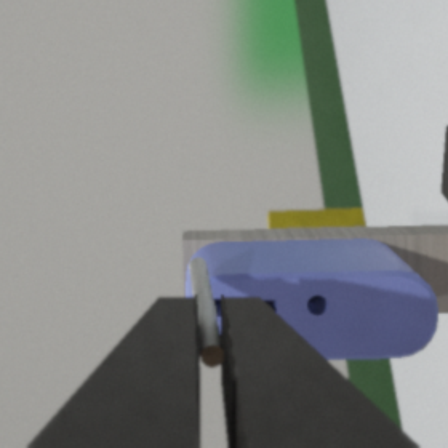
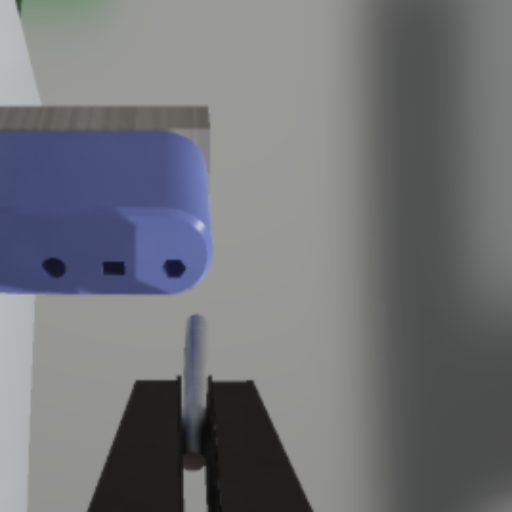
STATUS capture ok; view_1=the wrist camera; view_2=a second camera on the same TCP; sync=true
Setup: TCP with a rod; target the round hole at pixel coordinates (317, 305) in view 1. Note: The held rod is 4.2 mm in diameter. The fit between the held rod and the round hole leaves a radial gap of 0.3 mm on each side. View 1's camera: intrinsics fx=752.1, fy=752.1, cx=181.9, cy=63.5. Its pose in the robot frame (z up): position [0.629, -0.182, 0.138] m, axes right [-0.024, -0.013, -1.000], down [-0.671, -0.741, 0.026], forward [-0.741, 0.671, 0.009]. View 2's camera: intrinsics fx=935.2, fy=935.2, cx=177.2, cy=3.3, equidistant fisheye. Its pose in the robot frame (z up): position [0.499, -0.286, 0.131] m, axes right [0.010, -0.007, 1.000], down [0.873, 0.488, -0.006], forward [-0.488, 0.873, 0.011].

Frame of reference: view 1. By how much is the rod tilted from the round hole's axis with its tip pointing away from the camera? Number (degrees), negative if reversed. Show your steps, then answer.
If it were straight, the rod would be seen about 15° from end-on
It's seen about 21° from end-on
Its tail end leans 21 - 15 = 6° further from the camera, so its tip points nearer to the camera
=> -6
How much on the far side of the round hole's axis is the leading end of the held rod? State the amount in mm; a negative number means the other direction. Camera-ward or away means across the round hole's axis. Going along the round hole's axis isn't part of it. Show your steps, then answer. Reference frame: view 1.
View 1: tip at (197, 265), round hole at (317, 305)
View 2: tip at (196, 323), round hole at (53, 268)
Let g be the gap along the axis, d the offset away from view 1's camera, and s the offset to the right in view 1
s ≈ -24.0 mm
In view 1 it looks -19.8 mm out along the axis: 0.34 g + 0.92 d + 0.17 s = -19.8
In view 2 it looks 6.1 mm out along the axis: 0.58 g - 0.72 d + 0.38 s = 6.1
Solving: g = 3.4 mm, d = -18.4 mm
=> -18.4
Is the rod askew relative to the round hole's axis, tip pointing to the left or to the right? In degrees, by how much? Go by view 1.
Left, 1°
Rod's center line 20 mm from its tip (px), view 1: (203, 301)
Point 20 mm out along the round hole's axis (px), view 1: (333, 335)
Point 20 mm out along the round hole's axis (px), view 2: (42, 330)
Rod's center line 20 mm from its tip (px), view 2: (194, 380)
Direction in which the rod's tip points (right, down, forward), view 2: [0.03, -0.22, 0.98]
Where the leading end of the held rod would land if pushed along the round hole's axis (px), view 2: (196, 312)
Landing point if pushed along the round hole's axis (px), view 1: (197, 261)
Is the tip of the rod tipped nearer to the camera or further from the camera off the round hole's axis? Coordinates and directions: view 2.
Further
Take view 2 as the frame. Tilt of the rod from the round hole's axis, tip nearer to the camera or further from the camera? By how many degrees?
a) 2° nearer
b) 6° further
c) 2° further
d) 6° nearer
b
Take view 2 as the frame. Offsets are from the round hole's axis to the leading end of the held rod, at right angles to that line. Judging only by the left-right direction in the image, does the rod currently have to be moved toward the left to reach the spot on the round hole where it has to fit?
Yes
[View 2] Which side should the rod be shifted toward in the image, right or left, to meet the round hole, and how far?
Left, 28.8 mm
